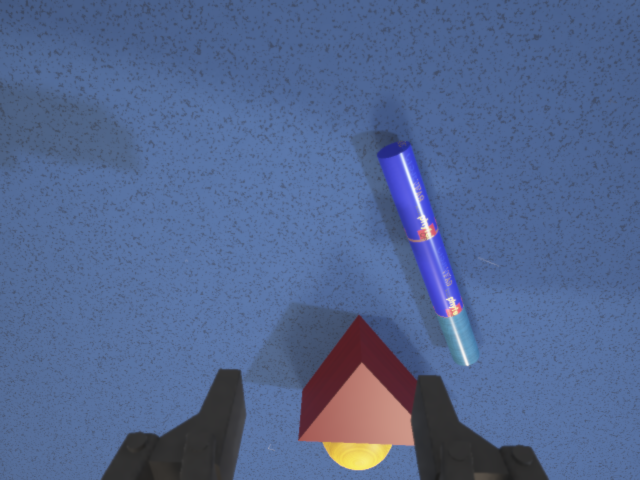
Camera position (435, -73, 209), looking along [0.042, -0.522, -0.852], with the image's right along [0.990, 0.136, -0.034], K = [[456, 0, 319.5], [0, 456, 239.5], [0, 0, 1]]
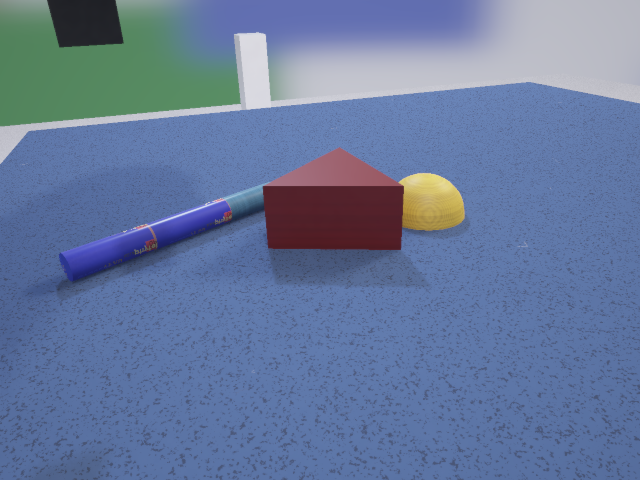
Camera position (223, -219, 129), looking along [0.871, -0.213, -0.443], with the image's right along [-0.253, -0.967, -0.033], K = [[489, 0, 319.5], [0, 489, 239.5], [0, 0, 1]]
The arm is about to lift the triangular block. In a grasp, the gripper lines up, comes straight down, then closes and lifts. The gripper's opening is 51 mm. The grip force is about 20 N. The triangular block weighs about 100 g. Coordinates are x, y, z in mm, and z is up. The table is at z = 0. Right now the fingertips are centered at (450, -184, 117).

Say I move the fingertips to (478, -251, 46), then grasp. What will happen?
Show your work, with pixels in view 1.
Open fingertips: (317, 375) and (417, 378)
Their height above the table: 46 mm
Way in: clear.
Between the pads: nothing. They close 8 mm short of it.
Answer: The fingers miss it, and close on air.
